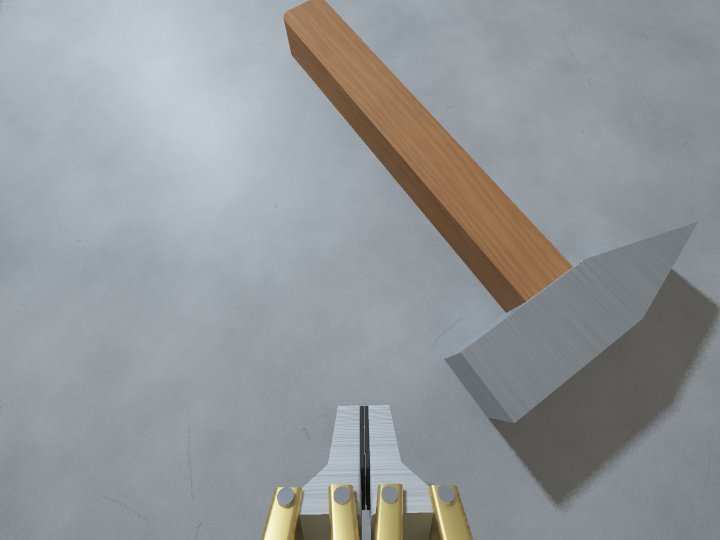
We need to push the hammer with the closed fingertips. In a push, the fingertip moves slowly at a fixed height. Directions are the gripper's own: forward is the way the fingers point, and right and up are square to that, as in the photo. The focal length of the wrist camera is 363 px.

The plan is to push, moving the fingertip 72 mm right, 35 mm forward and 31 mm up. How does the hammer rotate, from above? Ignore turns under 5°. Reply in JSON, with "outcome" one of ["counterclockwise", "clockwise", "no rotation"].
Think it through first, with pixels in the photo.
The push goes from (364, 427) to (540, 298).
In the photo, it goes mostly right.
The center of mass is at (540, 299). Projected to the push's height, it's at (546, 296).
The push's line passes through the center of mass.
Pushing right, through the center of mass, slides it with almost no turn.
Answer: {"outcome": "no rotation"}

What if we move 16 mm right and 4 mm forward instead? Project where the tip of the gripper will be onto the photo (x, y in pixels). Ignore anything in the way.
(408, 416)

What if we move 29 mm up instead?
(363, 369)

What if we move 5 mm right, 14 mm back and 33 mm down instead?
(379, 515)

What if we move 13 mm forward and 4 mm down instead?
(364, 404)
